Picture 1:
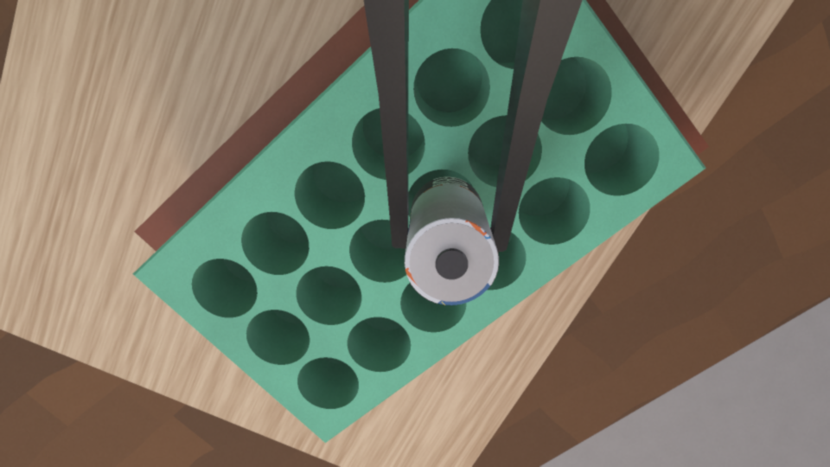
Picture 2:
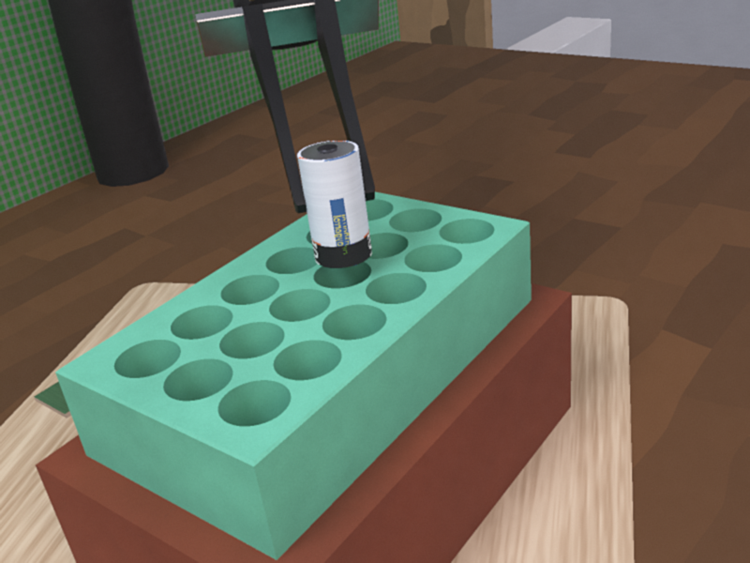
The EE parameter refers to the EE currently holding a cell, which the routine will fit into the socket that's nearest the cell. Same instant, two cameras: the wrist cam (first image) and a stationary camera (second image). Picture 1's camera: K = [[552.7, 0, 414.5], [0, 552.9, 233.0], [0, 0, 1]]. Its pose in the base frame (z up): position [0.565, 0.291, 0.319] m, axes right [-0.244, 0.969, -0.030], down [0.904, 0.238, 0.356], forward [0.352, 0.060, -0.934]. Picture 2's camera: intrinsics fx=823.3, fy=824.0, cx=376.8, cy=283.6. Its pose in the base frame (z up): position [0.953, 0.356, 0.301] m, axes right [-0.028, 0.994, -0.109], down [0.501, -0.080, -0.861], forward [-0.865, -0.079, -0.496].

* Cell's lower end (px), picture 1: (446, 211)
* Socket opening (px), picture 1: (441, 203)
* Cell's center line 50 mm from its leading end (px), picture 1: (451, 263)
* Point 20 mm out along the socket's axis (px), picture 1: (442, 221)
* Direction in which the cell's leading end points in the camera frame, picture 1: [0.03, -0.32, 0.95]
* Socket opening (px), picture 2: (342, 273)
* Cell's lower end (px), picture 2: (343, 255)
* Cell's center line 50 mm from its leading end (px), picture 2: (327, 150)
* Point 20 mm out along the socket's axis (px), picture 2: (336, 234)
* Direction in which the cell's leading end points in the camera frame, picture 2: [0.12, 0.88, 0.47]
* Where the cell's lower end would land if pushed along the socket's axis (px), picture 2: (346, 272)
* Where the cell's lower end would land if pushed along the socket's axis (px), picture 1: (446, 204)
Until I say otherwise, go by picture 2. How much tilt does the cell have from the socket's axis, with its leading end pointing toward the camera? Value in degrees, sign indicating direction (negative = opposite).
2
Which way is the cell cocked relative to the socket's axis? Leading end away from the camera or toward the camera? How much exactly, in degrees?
Toward, 2 degrees
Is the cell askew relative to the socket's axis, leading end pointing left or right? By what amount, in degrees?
0 degrees
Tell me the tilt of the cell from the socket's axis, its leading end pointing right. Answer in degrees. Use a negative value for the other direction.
0
